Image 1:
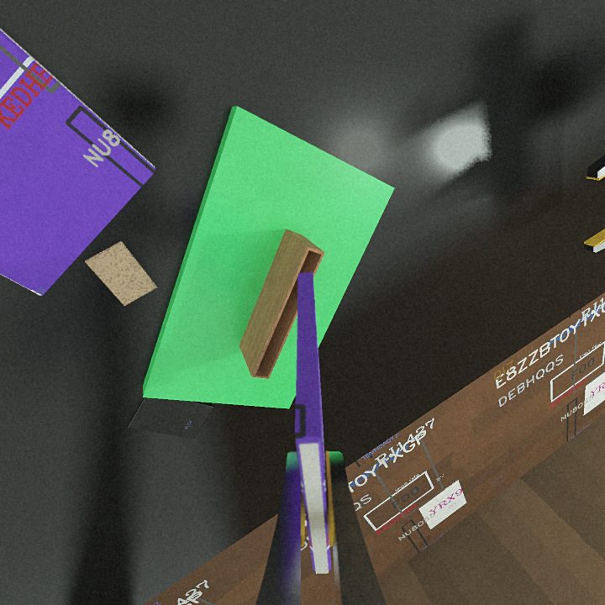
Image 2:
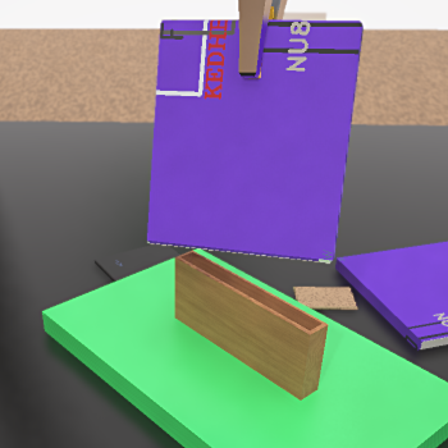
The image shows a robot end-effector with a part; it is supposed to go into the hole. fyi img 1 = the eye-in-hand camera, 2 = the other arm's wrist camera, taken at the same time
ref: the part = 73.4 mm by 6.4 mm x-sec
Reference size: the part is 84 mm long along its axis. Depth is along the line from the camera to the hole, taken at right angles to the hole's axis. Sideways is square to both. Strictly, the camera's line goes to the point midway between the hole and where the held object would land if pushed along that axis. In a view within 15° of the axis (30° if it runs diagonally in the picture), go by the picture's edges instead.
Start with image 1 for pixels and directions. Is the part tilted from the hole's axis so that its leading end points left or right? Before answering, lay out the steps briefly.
Leading end at (310, 338)
50 mm back along its center line: (313, 423)
If it were straight, that would be at (362, 407)
The difference has a component of 48.9 px left
At about 2.72 px/mm, that's 48.9 / 2.72 = 18.0 mm
Its tail end leans asin(18.0 / 50) = 21° that way, so its leading end points right
Answer: right

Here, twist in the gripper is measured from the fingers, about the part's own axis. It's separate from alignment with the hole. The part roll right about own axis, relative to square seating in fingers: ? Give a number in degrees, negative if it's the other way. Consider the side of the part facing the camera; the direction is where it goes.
-5

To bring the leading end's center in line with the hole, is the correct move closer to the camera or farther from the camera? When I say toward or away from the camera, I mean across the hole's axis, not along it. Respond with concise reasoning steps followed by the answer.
Image 1: leading end at (310, 338), hole at (286, 317)
Image 2: leading end at (237, 252), hole at (245, 287)
Let g be the gap along the axis, d the offset away from image 1's camera, and s the offset to the right in image 1
s ≈ 3.9 mm
In image 1 it looks 14.7 mm out along the axis: 0.57 g + 0.82 d - 0.02 s = 14.7
In image 2 it looks 13.5 mm out along the axis: 0.86 g - 0.1 d - 0.5 s = 13.5
Solving: g = 18.6 mm, d = 5.1 mm
Answer: closer

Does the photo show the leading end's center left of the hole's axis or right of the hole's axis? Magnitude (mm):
right, 3.9 mm

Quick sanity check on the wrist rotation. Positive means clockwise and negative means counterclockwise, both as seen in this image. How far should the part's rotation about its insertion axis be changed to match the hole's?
30°

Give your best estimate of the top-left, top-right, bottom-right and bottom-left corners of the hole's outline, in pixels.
(308, 250), (321, 254), (267, 376), (255, 375)

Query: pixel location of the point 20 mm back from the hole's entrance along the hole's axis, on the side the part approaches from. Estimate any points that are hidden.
(300, 337)

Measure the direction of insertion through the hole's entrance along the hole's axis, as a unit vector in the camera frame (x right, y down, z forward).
[-0.37, -0.43, 0.82]

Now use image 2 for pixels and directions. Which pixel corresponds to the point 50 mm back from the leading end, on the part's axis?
(250, 118)

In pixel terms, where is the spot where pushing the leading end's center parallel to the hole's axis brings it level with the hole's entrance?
(234, 293)

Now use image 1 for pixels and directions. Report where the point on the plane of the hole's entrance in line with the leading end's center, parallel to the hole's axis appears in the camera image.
(297, 320)

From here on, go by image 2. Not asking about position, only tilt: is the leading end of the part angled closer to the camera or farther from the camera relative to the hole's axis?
closer
